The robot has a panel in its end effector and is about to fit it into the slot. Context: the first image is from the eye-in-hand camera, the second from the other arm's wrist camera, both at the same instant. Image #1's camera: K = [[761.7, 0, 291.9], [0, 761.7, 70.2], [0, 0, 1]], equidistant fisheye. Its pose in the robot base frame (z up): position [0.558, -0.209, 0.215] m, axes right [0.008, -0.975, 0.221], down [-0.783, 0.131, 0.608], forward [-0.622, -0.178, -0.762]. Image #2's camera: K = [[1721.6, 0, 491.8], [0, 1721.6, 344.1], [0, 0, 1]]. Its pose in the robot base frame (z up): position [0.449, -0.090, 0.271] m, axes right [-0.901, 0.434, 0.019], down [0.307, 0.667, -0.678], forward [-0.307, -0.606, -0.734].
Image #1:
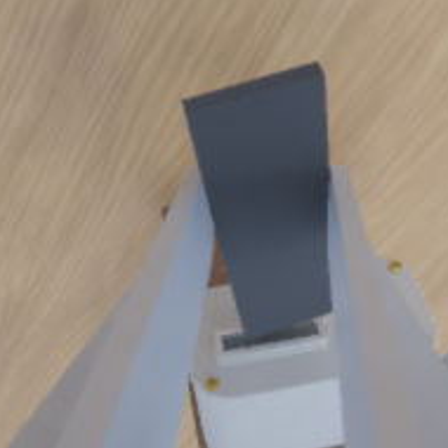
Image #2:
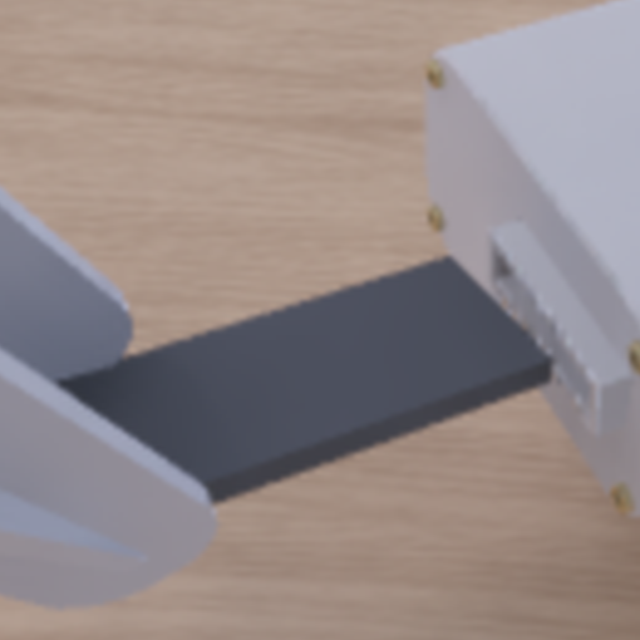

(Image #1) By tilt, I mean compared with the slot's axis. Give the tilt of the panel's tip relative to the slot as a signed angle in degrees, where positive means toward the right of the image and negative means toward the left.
+4.1°
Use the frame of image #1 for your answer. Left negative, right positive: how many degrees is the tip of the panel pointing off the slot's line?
4.1°
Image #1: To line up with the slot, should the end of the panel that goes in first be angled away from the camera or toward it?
toward
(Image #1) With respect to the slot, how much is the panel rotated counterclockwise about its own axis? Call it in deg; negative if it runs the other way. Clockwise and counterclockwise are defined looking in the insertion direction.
5.9
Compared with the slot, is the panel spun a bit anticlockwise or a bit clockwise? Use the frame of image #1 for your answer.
anticlockwise
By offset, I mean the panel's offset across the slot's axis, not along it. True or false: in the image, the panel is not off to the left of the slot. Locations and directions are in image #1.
True
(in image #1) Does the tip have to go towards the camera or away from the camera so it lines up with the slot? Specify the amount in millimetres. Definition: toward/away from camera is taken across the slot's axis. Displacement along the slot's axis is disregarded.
3 mm towards
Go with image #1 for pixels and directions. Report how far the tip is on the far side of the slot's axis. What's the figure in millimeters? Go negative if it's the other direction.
3
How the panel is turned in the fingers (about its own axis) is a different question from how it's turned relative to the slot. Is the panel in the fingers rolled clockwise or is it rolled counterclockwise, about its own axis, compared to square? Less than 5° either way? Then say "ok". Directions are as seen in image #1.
Counterclockwise
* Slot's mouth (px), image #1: (269, 334)
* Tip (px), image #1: (288, 320)
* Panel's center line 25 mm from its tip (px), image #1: (282, 278)
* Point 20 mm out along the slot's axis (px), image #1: (268, 294)
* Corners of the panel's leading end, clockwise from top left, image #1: (242, 328), (329, 299), (334, 311), (246, 340)
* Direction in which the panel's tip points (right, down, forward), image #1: [0.06, 0.69, 0.72]
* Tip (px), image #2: (500, 316)
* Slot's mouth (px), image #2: (539, 330)
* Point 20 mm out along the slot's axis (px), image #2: (403, 376)
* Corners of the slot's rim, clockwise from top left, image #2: (496, 252), (588, 386), (585, 412), (495, 279)
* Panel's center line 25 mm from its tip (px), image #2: (338, 371)
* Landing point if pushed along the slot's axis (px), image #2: (520, 309)
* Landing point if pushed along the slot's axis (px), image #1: (288, 326)
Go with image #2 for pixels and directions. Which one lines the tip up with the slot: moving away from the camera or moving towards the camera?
Towards
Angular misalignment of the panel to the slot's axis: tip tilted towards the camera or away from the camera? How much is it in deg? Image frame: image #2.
8.5° away
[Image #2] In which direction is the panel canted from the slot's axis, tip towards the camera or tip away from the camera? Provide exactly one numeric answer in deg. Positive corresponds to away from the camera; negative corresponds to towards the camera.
8.5
